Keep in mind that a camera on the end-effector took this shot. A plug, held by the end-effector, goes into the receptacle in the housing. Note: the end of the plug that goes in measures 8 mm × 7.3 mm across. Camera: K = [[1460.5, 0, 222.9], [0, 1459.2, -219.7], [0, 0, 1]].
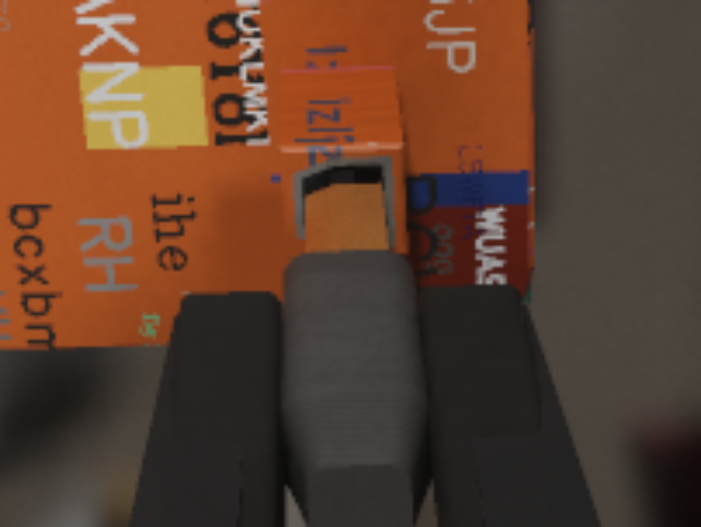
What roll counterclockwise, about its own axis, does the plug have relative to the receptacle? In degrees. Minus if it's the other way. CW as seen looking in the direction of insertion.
0

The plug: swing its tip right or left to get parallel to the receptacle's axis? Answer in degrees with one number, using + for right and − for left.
0

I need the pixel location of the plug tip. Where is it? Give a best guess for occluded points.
(344, 218)

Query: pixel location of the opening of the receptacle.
(344, 203)

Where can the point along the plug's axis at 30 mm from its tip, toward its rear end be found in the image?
(357, 457)

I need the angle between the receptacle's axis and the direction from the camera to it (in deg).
35°

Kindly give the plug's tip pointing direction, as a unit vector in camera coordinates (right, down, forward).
[0.05, -0.32, 0.95]

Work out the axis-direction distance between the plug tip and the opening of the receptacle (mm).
2.4 mm

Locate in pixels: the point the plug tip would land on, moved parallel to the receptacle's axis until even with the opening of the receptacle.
(343, 204)

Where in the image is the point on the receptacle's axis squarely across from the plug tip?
(344, 218)

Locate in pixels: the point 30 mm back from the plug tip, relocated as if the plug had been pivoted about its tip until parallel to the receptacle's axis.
(357, 457)
